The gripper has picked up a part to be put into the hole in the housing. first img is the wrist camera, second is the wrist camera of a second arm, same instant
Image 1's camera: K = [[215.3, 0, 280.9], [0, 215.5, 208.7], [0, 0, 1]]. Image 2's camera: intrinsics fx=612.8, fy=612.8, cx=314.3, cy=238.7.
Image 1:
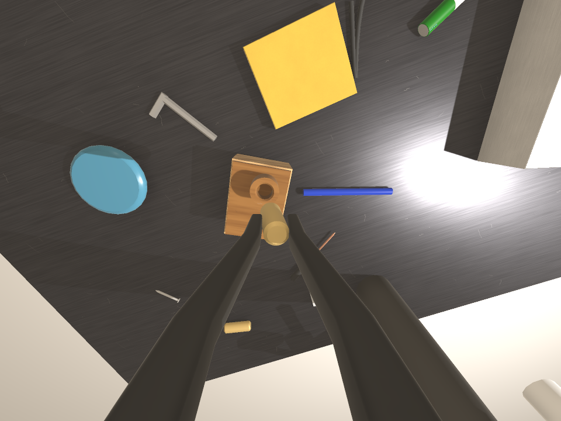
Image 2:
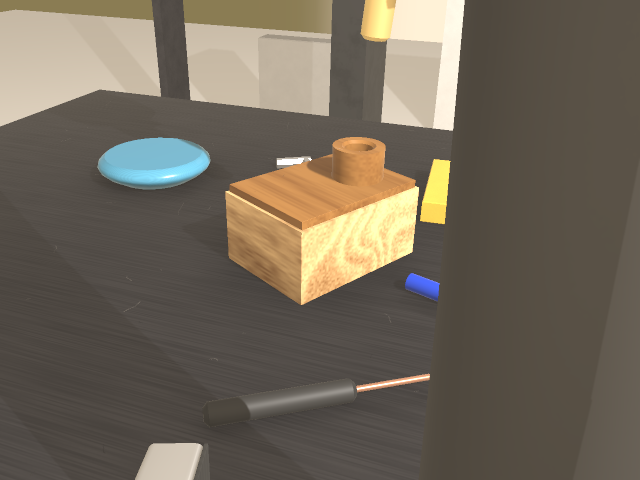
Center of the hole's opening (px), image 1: x=264, y=192
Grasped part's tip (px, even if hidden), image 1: x=270, y=211
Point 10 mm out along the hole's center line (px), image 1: x=264, y=195
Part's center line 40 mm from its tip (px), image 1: x=276, y=233
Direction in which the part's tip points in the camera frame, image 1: [-0.14, -0.30, 0.94]
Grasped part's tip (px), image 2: x=374, y=39
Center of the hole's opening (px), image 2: x=359, y=145
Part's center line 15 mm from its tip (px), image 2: x=379, y=8
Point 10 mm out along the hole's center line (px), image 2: x=359, y=127
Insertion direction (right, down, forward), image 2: [-0.02, 0.88, 0.47]
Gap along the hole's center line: 57.3 mm
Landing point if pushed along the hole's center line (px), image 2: x=368, y=146
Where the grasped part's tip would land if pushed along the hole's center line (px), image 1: x=269, y=190

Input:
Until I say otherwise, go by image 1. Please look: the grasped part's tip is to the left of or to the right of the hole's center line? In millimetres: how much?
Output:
Right, 4.8 mm

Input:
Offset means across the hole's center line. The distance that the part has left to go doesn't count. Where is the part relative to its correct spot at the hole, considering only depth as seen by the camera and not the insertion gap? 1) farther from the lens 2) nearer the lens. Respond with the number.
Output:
2

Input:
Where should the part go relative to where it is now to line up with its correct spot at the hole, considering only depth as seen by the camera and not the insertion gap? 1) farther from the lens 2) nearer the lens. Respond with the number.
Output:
1

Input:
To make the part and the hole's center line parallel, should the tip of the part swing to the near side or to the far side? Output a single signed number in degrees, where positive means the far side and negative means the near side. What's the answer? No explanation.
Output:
-3

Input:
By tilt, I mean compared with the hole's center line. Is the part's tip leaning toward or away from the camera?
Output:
It's leaning away from the camera.

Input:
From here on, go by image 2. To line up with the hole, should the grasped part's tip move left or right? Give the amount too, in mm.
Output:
Left, 5.0 mm

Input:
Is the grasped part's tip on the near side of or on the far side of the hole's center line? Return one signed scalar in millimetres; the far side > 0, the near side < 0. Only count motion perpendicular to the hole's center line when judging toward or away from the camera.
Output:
-1.0

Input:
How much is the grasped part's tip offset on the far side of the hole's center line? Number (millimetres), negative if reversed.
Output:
-1.0
